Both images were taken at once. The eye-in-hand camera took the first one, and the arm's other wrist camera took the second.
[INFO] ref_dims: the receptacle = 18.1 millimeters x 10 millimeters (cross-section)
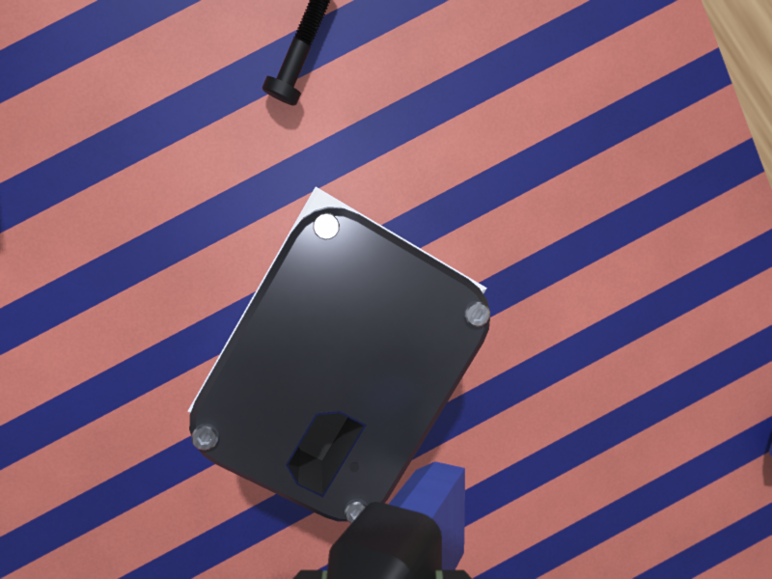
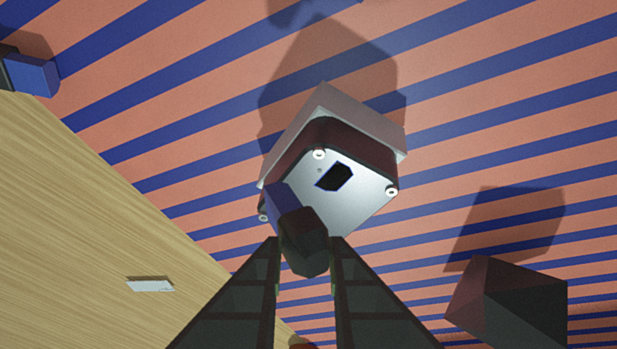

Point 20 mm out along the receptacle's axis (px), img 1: (323, 496)
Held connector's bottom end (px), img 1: (440, 504)
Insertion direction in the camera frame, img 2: [0.11, -0.70, 0.71]
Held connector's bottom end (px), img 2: (276, 198)
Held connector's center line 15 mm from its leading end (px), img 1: (409, 551)
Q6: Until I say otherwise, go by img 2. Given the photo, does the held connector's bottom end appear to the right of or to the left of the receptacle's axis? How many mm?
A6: Left, 22.4 mm
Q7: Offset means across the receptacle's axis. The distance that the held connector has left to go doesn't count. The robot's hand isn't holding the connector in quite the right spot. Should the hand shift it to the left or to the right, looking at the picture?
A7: It should shift it to the right.
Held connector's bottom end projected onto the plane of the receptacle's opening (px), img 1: (424, 463)
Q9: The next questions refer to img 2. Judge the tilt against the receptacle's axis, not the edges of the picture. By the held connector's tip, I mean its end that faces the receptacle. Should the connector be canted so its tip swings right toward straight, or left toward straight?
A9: Right
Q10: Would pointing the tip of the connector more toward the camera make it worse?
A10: No
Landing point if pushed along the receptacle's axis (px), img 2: (283, 167)
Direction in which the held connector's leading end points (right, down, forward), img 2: [-0.44, -0.57, 0.69]
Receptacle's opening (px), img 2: (335, 178)
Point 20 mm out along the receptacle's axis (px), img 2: (332, 214)
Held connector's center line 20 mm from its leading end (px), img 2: (298, 233)
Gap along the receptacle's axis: 17.7 mm
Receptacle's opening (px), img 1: (322, 450)
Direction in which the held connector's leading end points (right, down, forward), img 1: [0.44, -0.22, 0.87]
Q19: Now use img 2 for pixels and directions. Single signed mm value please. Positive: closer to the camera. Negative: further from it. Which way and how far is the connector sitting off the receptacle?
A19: 2.0
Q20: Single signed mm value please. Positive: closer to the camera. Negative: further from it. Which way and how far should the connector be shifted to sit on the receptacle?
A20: -2.0
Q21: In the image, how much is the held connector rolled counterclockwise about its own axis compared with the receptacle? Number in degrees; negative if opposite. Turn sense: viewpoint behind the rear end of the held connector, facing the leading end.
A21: 31
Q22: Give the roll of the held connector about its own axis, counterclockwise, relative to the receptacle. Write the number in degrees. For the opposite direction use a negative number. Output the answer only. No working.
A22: 31
